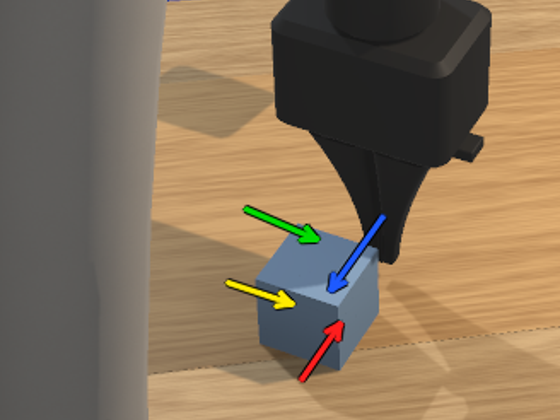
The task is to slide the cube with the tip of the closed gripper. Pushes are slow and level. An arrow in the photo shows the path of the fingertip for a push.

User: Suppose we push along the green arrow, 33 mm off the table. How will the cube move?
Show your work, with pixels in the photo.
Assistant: The push goes from (246, 209) to (316, 239).
In the photo, it goes mostly right.
The center of mass is at (318, 296). Projected to the push's height, it's at (317, 275).
The push's line passes above the center of mass.
Pushing right, above the center of mass, turns it clockwise.
Answer: It slides, and turns clockwise by about 25° (seen from above).
